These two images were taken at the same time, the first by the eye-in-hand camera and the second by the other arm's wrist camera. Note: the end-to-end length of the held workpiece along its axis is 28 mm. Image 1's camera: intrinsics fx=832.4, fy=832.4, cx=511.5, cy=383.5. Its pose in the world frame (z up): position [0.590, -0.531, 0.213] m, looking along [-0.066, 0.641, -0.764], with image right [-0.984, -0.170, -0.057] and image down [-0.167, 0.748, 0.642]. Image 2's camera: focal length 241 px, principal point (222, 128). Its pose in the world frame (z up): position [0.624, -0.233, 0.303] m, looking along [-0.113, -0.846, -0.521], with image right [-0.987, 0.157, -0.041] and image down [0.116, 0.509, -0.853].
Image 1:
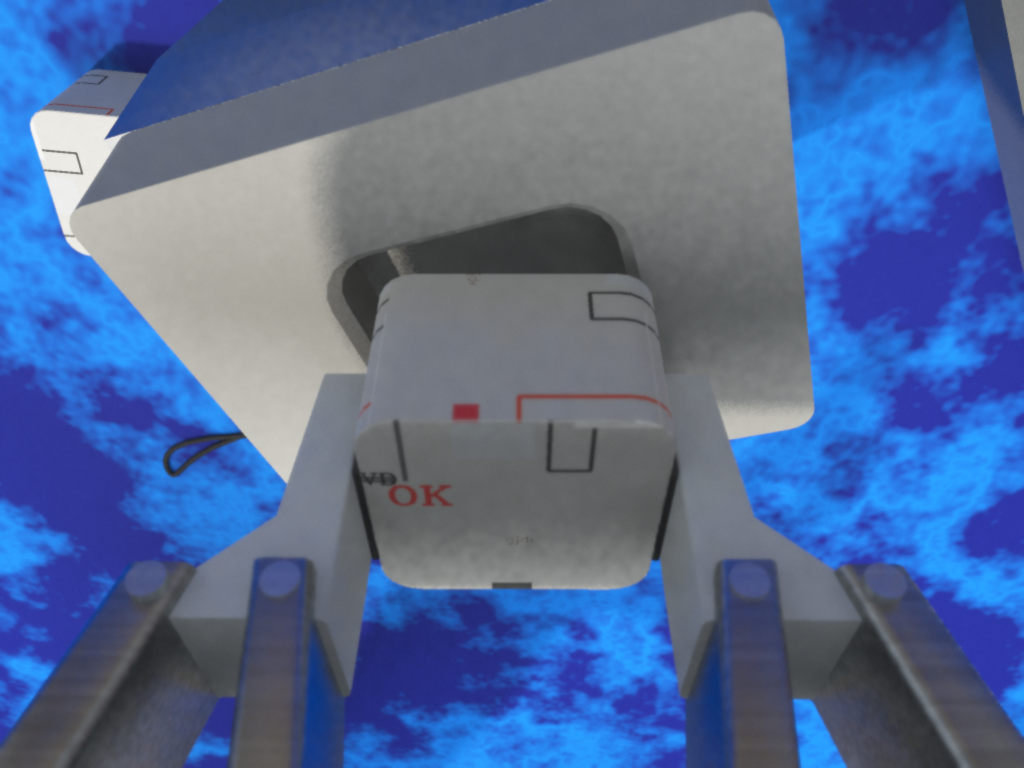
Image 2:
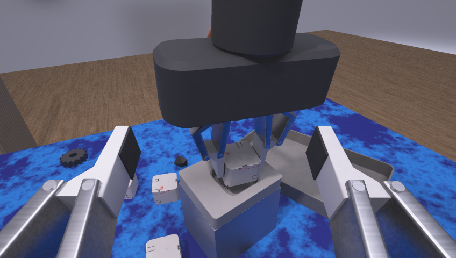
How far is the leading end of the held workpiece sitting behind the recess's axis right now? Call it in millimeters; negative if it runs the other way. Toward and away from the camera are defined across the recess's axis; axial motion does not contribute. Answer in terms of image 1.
-0.2
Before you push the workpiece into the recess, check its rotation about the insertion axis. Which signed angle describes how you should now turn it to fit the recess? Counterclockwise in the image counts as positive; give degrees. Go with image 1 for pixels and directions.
+17°
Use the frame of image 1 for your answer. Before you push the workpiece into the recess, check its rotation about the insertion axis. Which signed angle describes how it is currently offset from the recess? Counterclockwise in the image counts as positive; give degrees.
-17°
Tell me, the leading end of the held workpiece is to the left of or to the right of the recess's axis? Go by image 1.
right
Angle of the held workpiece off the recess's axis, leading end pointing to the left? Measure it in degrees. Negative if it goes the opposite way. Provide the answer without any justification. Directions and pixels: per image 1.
1
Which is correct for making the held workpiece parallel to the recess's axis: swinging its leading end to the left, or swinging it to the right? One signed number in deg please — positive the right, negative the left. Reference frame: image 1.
1
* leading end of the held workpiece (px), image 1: (515, 370)
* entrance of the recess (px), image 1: (504, 344)
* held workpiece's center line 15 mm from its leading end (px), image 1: (515, 444)
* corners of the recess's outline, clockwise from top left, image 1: (321, 274), (606, 203), (662, 405), (430, 449)
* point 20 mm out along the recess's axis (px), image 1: (501, 439)
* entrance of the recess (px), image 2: (234, 175)
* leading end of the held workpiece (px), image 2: (236, 171)
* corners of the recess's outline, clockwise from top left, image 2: (209, 171), (237, 157), (260, 178), (231, 196)
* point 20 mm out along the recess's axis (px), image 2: (235, 163)
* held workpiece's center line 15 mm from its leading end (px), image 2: (237, 162)
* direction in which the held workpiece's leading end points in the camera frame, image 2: [-0.05, 0.80, 0.60]
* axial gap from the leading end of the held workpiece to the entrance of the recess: 6.1 mm
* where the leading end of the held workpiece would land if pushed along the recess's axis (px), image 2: (236, 174)
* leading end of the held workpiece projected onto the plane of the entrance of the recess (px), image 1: (516, 344)
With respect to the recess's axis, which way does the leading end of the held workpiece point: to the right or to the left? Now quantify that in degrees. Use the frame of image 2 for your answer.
1 degree left
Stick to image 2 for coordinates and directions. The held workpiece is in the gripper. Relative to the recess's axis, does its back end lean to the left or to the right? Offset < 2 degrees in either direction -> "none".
none
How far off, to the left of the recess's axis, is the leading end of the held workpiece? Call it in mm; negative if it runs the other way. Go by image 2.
-1.6
